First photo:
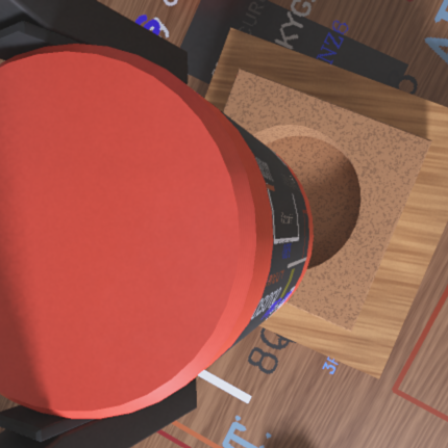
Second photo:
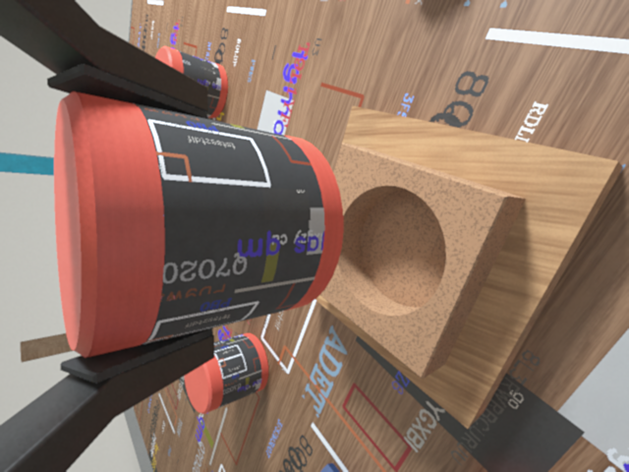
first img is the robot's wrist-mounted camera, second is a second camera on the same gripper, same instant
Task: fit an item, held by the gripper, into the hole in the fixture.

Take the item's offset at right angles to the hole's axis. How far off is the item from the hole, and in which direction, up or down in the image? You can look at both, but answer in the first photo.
14.9 mm down

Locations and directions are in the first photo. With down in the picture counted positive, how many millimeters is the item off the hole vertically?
14.9 mm

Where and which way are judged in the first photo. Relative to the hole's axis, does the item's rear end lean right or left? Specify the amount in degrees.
right, 1.2 degrees

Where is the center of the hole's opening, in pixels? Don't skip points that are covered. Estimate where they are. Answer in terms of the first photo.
x=287, y=199

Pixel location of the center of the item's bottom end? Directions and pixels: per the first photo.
x=216, y=232

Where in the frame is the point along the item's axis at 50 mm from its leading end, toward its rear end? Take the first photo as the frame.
x=118, y=233

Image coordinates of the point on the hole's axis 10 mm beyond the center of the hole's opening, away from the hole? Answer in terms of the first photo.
x=282, y=197

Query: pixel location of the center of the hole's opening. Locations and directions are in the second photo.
x=383, y=250

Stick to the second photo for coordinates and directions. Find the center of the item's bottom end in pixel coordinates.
x=286, y=223

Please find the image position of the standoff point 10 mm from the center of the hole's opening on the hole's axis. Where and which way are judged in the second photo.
x=371, y=251

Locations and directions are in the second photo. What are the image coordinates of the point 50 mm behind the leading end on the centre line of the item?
x=132, y=225

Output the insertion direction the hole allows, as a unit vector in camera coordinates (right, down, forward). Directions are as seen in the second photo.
[0.73, -0.04, 0.68]

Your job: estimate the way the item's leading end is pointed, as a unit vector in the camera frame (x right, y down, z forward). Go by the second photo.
[0.75, -0.04, 0.66]

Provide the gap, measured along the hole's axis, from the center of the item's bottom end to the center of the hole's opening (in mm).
68.0 mm

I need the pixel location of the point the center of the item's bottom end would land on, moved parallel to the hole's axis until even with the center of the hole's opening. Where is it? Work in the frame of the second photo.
x=393, y=221

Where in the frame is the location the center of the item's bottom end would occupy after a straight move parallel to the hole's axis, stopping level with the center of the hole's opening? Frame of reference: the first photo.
x=273, y=231

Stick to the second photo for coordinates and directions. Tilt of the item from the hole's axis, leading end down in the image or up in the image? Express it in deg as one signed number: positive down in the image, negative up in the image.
0.1
